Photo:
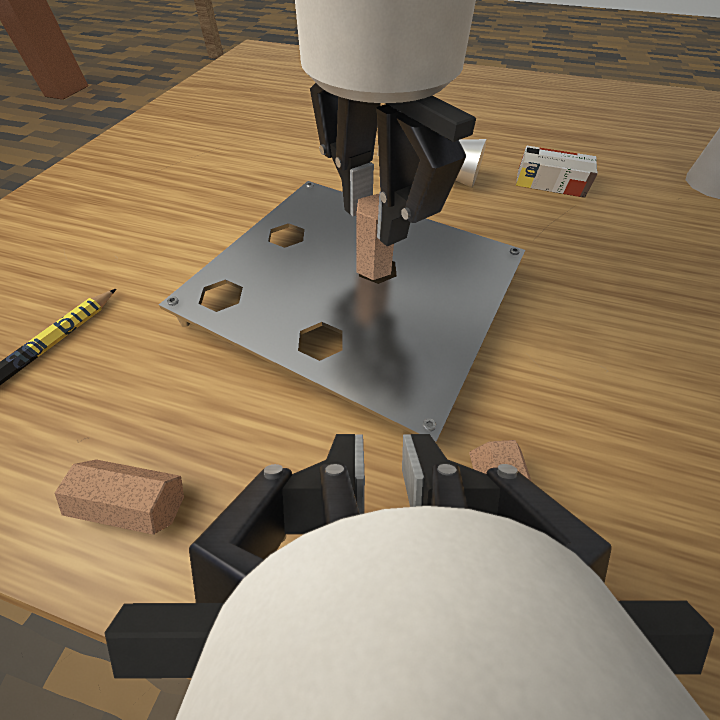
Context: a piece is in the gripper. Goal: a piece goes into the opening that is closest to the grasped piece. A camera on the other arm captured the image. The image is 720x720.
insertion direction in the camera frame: [-0.01, 0.58, 0.81]
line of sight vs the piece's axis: 50°
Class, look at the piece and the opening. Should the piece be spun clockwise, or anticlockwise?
anticlockwise
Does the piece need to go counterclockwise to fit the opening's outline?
Yes
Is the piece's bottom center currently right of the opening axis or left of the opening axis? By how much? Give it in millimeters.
left, 2.0 mm
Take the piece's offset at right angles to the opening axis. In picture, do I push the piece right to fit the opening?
Yes
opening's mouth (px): [377, 269]
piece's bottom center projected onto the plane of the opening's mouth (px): [374, 267]
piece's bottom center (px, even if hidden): [374, 267]
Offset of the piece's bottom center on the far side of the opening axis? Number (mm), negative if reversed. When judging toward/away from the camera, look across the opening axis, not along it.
1.1
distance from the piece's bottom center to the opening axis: 2.3 mm
